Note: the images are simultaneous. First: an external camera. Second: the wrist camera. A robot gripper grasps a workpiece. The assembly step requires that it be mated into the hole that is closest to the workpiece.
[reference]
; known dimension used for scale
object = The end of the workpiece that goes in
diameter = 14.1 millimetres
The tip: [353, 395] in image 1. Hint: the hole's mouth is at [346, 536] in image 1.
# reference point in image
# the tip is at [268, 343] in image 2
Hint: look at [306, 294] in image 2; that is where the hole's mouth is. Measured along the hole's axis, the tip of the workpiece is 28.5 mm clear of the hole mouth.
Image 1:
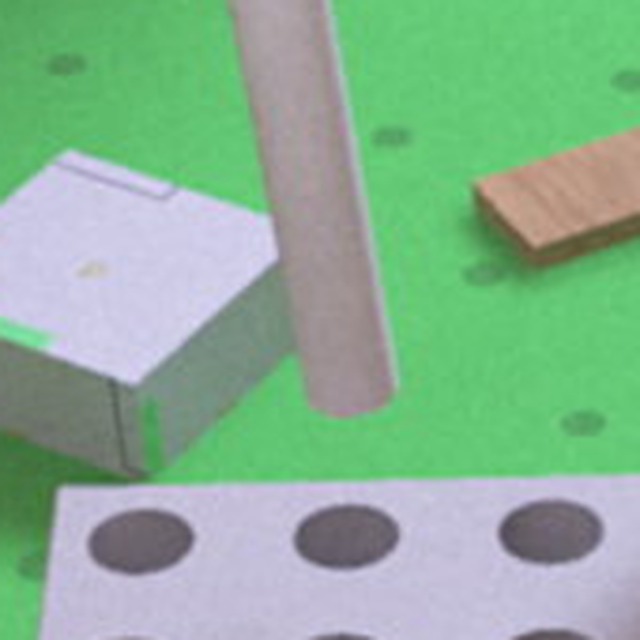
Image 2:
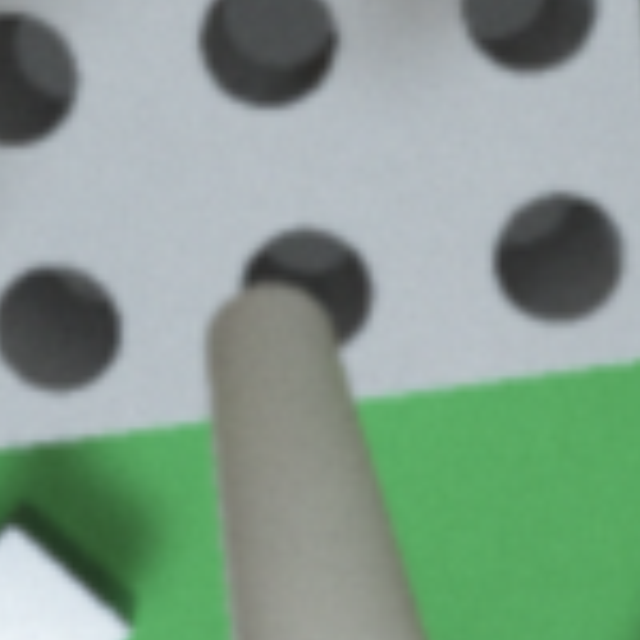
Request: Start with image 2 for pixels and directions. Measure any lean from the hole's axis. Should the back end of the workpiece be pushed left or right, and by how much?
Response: Left, 6°
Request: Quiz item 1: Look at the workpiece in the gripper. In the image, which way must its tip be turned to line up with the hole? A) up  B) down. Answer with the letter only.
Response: B
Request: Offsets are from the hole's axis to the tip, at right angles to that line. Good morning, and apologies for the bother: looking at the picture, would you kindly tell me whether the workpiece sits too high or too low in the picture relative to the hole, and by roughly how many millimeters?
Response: Too high, by 1.7 mm
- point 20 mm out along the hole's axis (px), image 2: [304, 337]
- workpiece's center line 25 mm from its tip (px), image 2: [287, 440]
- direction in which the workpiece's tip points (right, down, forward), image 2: [-0.14, -0.35, 0.93]
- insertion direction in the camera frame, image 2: [-0.04, -0.26, 0.97]
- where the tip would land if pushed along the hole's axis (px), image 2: [276, 281]
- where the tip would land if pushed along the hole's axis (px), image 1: [368, 545]
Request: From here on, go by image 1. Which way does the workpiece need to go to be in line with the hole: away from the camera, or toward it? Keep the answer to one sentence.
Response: It needs to go away from the camera.
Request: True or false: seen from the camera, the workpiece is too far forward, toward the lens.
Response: True
